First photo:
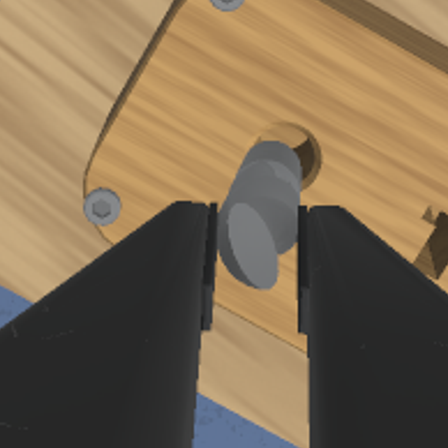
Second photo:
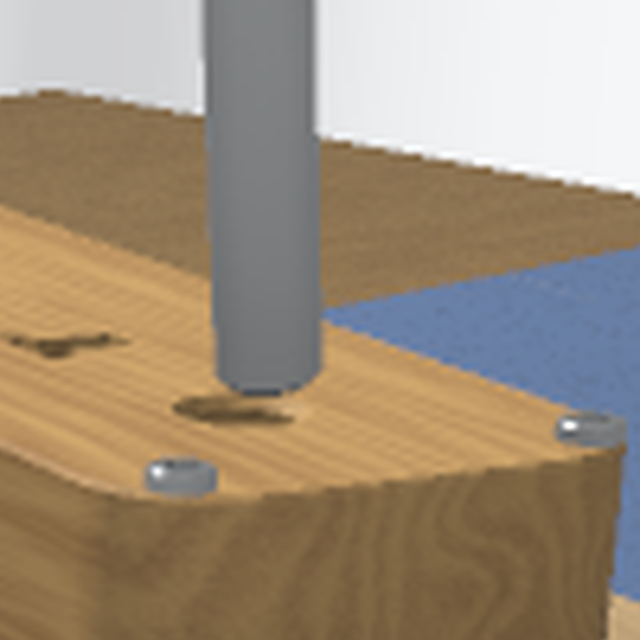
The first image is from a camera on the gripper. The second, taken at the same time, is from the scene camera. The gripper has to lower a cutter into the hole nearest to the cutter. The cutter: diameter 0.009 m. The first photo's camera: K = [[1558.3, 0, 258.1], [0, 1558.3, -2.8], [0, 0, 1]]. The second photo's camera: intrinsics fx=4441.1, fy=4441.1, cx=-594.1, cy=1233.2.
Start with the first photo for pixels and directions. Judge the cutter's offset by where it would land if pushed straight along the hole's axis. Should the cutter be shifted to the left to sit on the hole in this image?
No
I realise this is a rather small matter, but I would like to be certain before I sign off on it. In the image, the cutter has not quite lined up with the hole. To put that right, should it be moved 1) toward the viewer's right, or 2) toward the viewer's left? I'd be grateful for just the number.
1
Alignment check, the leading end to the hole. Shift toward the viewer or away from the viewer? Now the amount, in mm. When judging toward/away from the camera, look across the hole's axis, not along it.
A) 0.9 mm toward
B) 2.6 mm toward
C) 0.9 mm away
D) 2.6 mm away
A
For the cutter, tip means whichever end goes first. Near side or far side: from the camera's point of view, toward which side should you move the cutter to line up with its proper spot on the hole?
Near side
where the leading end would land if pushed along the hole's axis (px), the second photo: (266, 411)
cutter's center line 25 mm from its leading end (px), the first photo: (267, 185)
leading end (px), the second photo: (268, 379)
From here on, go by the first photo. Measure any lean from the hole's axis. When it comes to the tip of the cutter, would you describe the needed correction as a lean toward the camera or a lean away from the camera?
Toward
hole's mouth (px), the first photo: (283, 158)
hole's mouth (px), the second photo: (243, 410)
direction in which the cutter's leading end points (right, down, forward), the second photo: [0.13, 0.82, 0.55]
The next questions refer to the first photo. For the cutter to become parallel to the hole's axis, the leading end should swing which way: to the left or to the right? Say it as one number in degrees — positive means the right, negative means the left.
-1
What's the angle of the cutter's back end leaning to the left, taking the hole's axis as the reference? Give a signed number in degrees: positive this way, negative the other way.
+1
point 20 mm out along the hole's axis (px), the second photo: (259, 170)
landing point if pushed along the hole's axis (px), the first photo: (271, 164)
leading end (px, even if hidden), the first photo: (271, 169)
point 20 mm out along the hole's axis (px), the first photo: (282, 200)
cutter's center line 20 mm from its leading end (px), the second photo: (262, 151)
